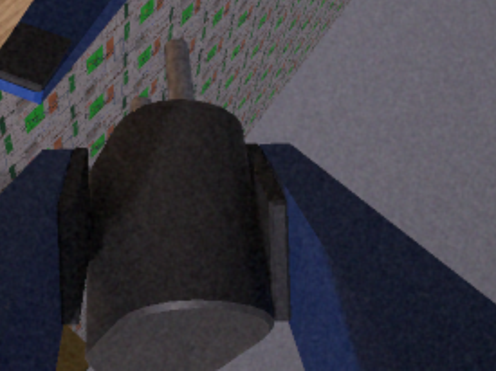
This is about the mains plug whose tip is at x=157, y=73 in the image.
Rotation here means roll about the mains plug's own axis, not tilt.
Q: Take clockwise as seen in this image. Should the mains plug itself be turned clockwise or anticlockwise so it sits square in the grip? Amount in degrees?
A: Anticlockwise, 21 deg
